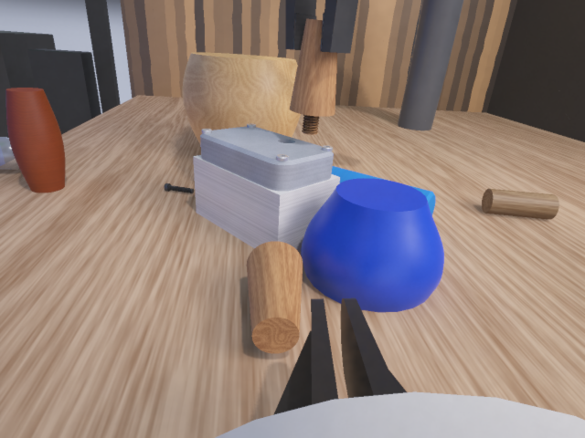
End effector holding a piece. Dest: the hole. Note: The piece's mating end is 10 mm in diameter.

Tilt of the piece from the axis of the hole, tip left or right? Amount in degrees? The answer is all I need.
left, 2.0°
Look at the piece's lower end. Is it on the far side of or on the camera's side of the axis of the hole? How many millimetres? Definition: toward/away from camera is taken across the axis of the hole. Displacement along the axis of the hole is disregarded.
Unclear from this view: somewhere between 5.0 mm to the camera's side and 6.0 mm to the far side. I'd look again from closer, or from another side.
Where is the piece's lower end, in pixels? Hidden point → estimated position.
(309, 132)
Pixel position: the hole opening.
(286, 141)
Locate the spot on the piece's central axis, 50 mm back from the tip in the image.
(320, 42)
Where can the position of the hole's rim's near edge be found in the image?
(286, 143)
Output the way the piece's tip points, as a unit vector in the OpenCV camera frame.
[-0.10, 0.88, 0.46]
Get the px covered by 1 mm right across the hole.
1.6
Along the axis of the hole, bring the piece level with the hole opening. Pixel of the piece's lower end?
(308, 142)
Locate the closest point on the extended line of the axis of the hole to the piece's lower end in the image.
(287, 131)
